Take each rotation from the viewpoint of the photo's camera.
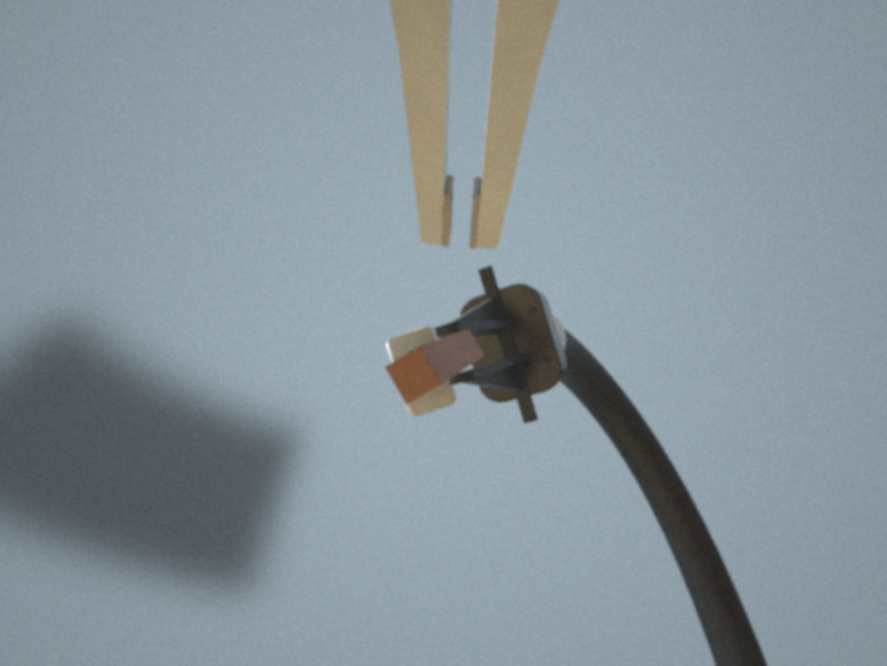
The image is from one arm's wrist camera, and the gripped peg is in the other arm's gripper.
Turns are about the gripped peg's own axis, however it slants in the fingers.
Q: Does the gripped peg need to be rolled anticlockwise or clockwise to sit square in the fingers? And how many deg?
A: Clockwise, 14 deg
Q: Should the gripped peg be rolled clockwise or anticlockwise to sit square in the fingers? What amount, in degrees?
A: Clockwise, 14 deg
